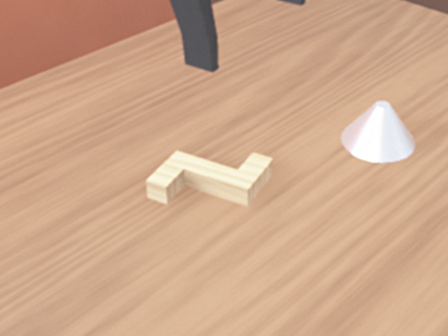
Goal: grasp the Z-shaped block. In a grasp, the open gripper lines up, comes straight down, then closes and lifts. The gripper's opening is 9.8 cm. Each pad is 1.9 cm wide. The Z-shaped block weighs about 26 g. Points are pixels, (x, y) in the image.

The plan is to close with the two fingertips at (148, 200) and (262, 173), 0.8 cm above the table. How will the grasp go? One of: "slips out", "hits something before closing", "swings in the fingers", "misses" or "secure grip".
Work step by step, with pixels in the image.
Way in: a finger hits the Z-shaped block at (265, 167).
Answer: hits something before closing
